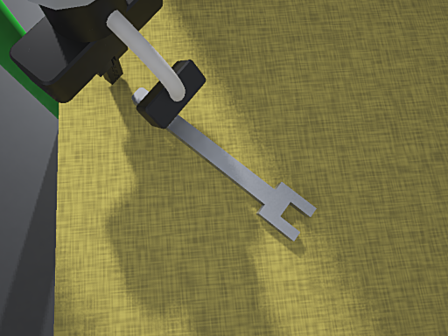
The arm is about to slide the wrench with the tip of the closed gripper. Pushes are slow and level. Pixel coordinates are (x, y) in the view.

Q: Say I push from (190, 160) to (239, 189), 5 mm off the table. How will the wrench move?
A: It slides along with almost no turn.
